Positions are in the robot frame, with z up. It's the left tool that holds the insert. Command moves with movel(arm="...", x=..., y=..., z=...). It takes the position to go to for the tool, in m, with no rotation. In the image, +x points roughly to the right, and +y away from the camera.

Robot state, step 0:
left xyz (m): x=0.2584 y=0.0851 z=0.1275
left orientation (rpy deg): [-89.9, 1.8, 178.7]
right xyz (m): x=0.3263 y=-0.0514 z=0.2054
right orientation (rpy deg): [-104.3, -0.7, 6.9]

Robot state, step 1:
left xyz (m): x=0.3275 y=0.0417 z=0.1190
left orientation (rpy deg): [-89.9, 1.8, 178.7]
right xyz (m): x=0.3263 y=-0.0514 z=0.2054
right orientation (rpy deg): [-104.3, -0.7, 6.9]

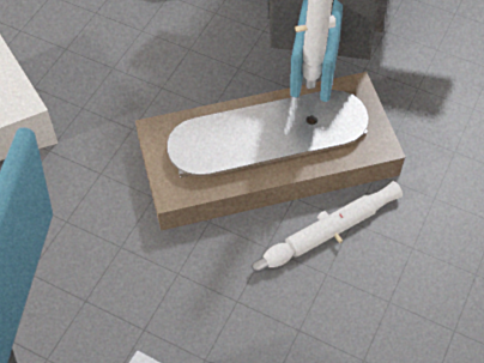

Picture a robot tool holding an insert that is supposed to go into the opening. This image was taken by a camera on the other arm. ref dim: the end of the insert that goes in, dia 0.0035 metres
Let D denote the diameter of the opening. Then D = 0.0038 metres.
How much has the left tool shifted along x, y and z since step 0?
x=0.0691 y=-0.0434 z=-0.0085
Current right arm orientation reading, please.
[-104.3, -0.7, 6.9]
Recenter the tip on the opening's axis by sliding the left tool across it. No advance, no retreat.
movel(arm="left", x=0.3295, y=0.0370, z=0.1190)
